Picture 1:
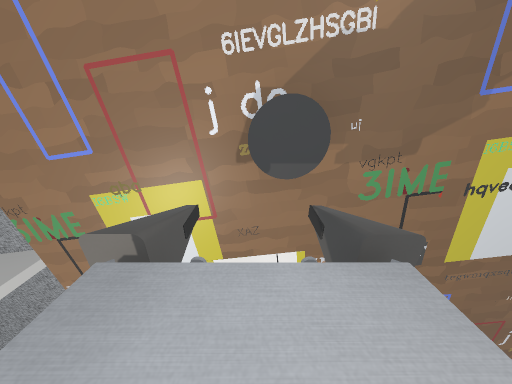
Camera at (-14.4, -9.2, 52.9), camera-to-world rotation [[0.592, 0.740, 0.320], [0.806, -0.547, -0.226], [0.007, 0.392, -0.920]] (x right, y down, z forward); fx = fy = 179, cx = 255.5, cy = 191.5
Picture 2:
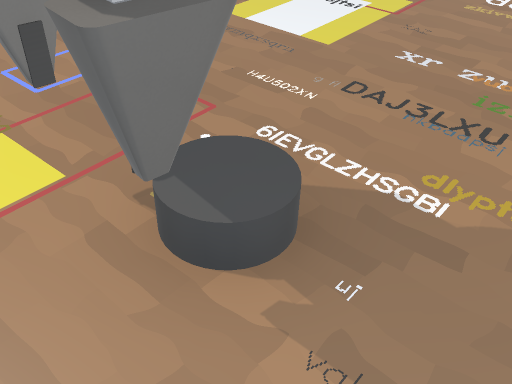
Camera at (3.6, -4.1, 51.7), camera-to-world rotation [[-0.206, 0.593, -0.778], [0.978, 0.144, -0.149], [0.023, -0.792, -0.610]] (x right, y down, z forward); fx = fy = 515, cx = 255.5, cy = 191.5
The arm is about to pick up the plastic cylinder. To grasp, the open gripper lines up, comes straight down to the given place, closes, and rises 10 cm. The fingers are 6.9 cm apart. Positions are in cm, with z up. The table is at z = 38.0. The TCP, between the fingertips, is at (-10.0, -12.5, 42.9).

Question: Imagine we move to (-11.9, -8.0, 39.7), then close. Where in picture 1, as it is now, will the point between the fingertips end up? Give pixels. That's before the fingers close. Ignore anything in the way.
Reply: (289, 135)

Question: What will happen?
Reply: It's held firmly, and lifts cleanly.

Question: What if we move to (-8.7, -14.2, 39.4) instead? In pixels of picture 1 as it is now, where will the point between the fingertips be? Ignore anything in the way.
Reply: (246, 211)
